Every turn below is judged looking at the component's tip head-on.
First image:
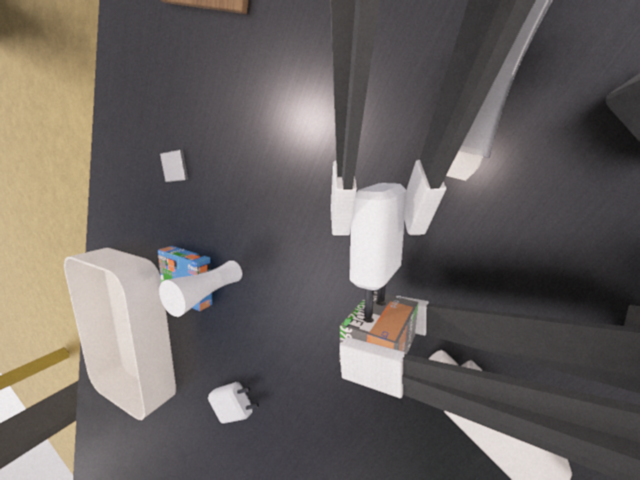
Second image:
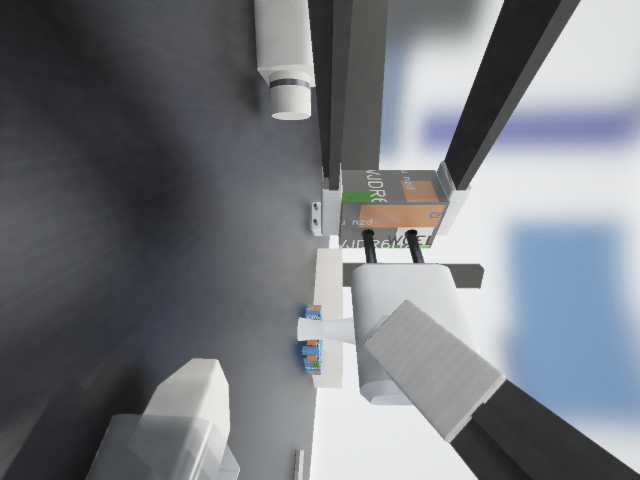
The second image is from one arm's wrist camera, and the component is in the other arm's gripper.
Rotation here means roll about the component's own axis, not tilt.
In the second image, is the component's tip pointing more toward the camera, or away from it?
away
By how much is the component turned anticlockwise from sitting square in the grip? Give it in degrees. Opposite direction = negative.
32
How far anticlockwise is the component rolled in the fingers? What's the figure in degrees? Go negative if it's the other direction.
32
